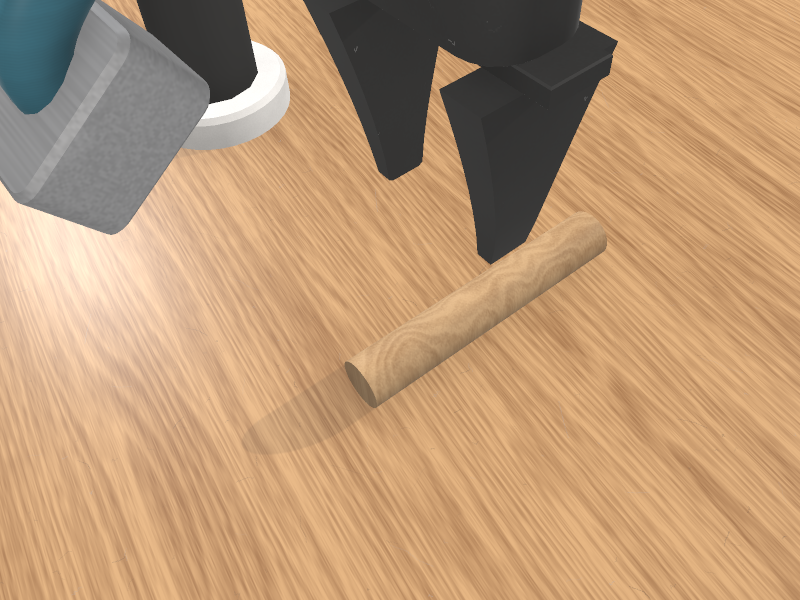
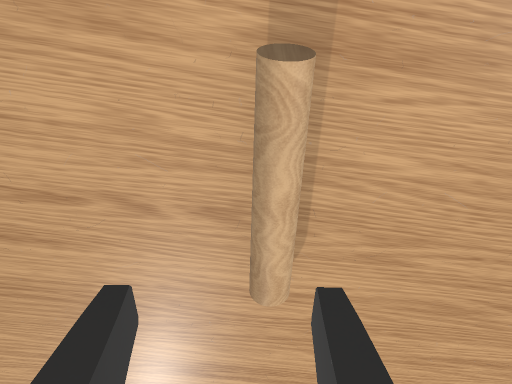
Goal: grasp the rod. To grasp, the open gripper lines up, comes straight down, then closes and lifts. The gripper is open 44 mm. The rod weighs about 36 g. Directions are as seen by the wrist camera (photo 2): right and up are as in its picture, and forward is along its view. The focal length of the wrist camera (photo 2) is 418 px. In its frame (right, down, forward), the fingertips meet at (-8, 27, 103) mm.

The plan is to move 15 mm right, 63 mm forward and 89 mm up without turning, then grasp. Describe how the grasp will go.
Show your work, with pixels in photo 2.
Open fingertips: (219, 37) and (329, 39)
Their height above the table: 7 mm
Way in: clear.
The fingers overlap it by 16 mm from their tips.
Width at the pads: 23 mm
Once gripped, the pads press on it head-on.
Weight: about 36 g
Center of mass: (276, 194), 69 mm horizontally from the middle of where it's gripped
The pads can hold that.
Answer: It's held firmly, and lifts cleanly.
